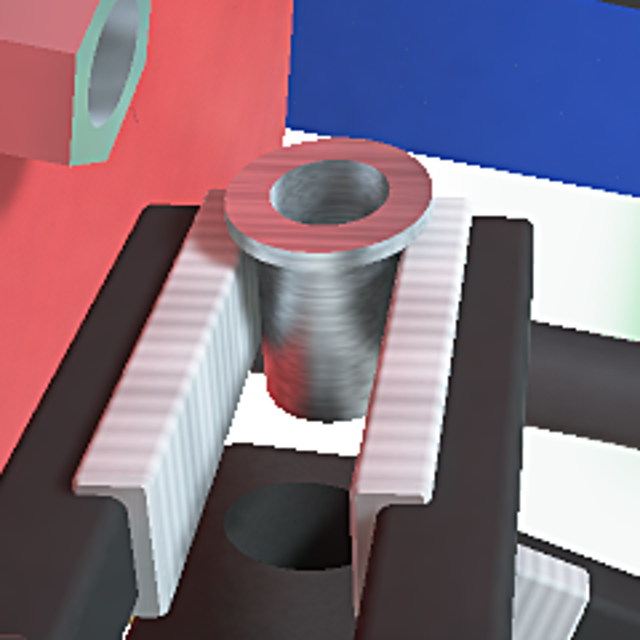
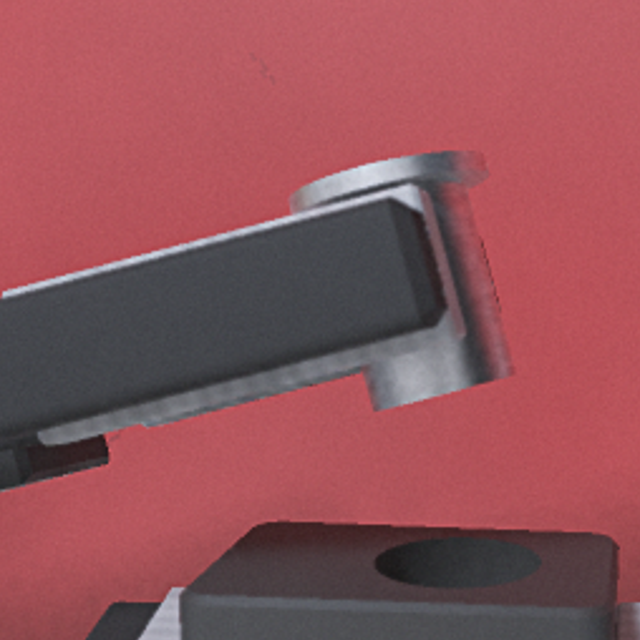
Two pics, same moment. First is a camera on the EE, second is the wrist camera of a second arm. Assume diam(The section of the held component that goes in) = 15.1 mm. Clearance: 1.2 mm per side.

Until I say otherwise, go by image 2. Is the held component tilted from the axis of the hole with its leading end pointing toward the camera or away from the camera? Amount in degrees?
toward, 10°

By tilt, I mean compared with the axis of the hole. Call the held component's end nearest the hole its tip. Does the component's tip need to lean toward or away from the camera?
It needs to lean away from the camera.

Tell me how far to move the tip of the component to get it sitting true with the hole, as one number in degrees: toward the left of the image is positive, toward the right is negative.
16°

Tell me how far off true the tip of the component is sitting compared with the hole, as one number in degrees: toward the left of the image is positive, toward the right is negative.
-16°

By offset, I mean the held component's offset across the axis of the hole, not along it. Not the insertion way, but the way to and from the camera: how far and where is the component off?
0.8 mm too close to the camera

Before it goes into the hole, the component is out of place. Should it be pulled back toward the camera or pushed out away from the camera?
Pushed out
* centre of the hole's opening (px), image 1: (306, 523)
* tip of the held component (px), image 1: (337, 372)
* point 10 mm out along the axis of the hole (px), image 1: (319, 438)
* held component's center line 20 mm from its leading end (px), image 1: (331, 216)
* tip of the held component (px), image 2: (445, 393)
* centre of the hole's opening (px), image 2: (458, 561)
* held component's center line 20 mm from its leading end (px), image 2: (395, 207)
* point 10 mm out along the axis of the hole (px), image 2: (460, 470)
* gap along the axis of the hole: 18.4 mm
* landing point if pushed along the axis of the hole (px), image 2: (442, 563)
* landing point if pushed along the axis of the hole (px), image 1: (313, 532)

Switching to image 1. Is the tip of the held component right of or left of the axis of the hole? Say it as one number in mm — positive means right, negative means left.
+0.9

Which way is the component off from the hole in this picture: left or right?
right

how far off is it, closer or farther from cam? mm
closer, 1.6 mm

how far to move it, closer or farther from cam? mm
farther, 1.6 mm
